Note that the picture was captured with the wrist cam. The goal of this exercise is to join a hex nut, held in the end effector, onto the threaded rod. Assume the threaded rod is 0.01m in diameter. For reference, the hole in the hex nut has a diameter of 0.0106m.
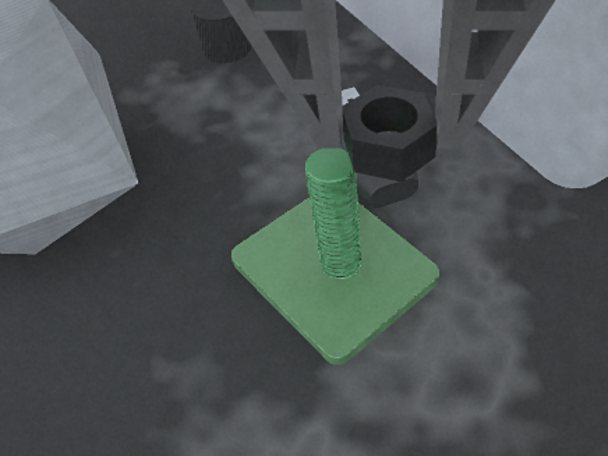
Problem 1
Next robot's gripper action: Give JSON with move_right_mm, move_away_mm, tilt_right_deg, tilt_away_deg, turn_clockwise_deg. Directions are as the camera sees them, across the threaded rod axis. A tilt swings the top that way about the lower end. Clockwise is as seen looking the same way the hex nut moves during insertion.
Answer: {"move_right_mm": -11.6, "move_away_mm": -1.9, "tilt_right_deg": 0, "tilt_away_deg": 0, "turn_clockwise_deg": 0}
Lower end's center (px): (389, 149)
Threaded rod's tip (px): (330, 163)
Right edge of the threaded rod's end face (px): (354, 162)
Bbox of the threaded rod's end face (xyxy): [305, 146, 354, 181]
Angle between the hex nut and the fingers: 3°
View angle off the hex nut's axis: 47°
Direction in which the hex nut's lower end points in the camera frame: [0.00, 0.61, 0.79]
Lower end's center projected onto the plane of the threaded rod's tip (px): (389, 153)
